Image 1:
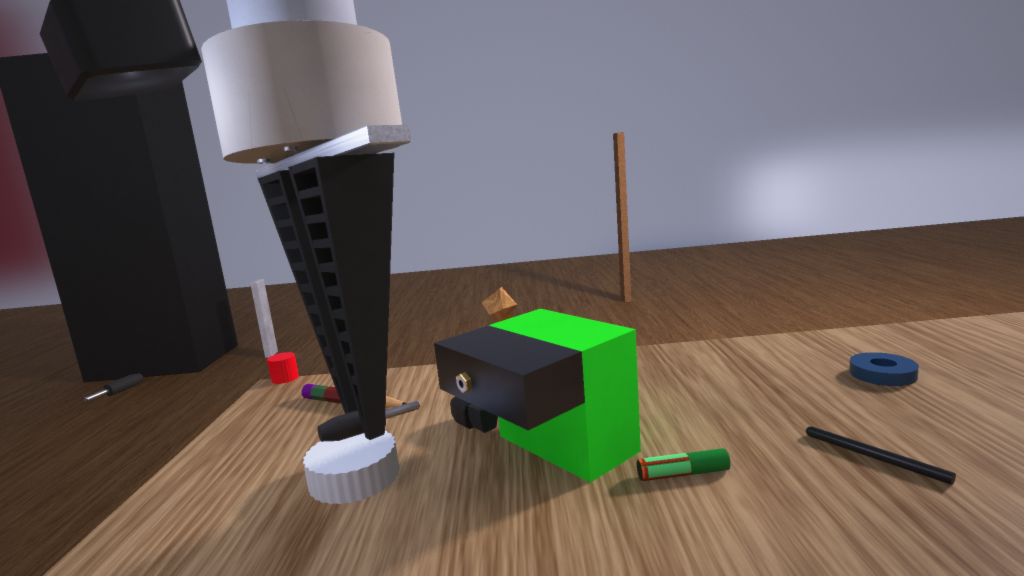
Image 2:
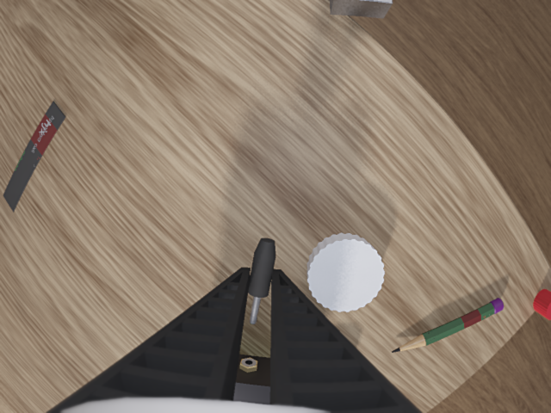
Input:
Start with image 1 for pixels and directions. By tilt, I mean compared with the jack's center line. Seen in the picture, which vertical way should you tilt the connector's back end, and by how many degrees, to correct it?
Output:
Down, 4.7°

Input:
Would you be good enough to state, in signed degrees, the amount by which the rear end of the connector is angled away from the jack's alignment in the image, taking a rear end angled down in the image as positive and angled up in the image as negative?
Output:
-4.7°

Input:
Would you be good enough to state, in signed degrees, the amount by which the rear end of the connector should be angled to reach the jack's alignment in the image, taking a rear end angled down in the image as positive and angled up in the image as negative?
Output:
+4.7°

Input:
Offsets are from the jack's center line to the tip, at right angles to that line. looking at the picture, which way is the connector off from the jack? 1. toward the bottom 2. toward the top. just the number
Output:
1

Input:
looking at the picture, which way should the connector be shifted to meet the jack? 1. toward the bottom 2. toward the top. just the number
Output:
2

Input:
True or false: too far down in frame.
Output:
True

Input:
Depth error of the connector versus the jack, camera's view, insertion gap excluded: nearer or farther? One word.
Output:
farther

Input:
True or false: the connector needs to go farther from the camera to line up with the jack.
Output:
False

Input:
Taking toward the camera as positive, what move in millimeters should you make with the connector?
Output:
1.5 mm

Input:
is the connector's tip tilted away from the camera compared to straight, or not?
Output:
no

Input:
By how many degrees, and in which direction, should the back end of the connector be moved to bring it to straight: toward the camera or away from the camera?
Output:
4.4°, toward the camera

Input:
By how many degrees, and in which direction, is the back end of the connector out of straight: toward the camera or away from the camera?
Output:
4.4°, away from the camera
